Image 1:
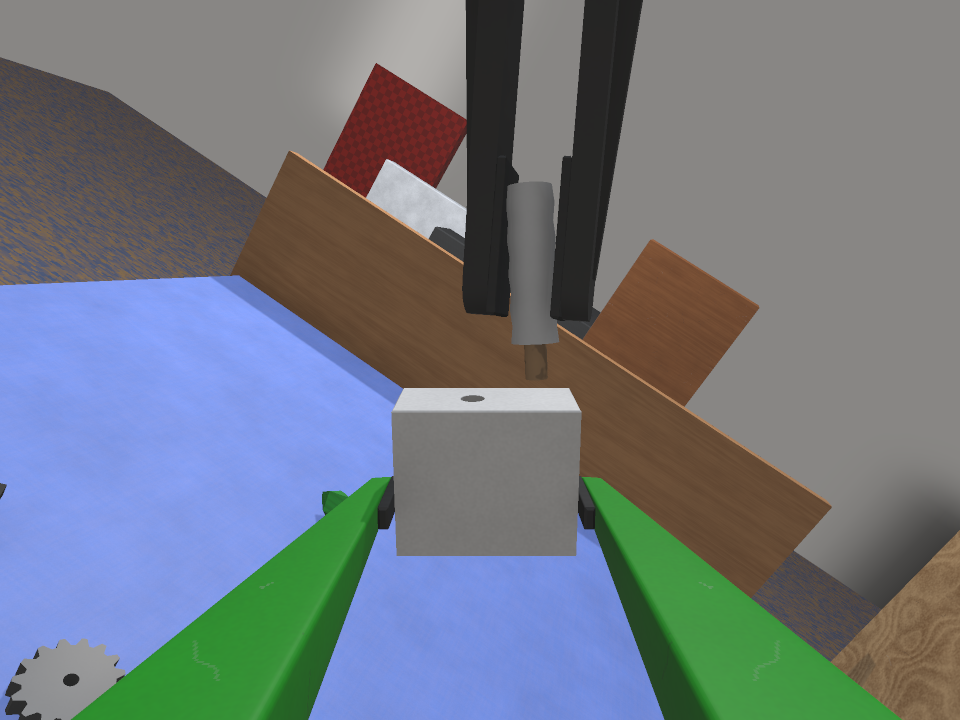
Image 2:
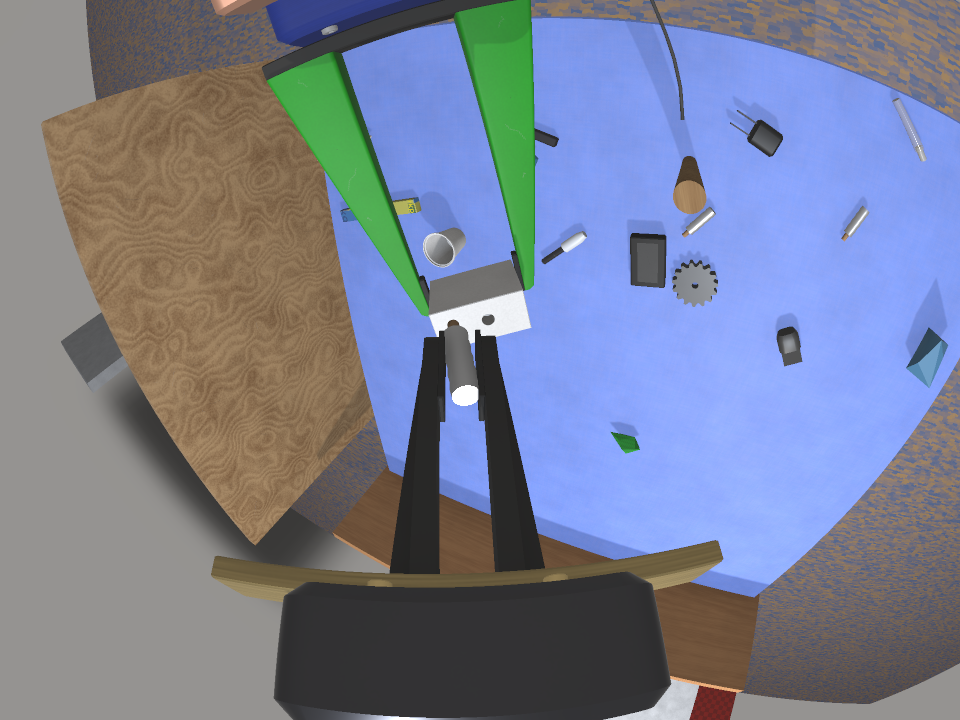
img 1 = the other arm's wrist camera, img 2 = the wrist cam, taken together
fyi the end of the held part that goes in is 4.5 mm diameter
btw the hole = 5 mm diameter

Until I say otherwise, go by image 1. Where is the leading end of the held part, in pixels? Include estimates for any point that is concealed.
(536, 378)
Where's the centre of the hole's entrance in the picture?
(472, 398)
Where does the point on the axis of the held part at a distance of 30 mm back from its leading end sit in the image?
(530, 225)
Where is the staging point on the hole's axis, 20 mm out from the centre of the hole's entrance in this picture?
(472, 303)
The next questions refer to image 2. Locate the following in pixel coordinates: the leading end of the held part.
(453, 324)
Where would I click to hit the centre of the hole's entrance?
(488, 319)
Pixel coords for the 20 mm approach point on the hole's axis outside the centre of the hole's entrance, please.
(494, 348)
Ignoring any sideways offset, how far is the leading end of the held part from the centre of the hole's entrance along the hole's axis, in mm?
6 mm
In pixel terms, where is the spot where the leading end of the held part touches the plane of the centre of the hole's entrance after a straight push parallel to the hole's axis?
(452, 317)
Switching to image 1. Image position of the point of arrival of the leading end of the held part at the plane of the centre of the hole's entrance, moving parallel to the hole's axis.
(536, 405)
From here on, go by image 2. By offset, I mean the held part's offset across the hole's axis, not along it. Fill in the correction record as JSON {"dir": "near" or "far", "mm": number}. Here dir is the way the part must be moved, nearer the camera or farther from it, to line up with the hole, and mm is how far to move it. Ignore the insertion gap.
{"dir": "far", "mm": 3}
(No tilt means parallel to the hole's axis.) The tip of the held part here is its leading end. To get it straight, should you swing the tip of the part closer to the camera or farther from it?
farther
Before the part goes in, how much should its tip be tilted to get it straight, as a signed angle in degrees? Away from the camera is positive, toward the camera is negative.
+6°
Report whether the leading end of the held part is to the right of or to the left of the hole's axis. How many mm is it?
Left, 14 mm
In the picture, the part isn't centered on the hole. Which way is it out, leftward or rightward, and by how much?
Leftward, 14 mm
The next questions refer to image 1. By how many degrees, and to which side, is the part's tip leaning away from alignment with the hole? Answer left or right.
3 degrees, right
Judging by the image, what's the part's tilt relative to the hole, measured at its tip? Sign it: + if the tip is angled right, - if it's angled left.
3°
